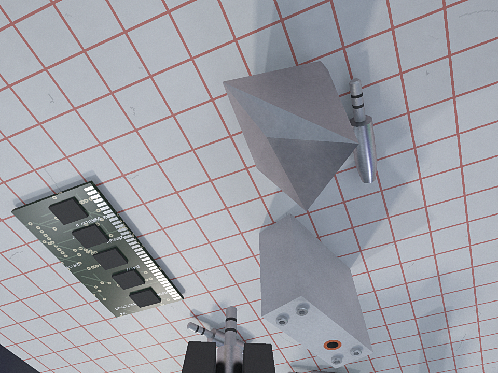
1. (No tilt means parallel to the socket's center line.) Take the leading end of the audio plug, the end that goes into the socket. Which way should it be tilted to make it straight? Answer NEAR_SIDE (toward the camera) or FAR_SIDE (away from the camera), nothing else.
FAR_SIDE
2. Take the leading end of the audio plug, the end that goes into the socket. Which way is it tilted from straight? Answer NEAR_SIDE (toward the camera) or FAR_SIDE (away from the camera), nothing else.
NEAR_SIDE
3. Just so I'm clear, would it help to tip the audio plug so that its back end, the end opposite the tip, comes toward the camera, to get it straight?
Yes
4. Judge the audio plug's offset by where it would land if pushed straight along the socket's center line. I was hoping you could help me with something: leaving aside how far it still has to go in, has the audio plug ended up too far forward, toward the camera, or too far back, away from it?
forward
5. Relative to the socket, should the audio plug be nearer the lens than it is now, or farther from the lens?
Farther
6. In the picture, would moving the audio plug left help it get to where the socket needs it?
No
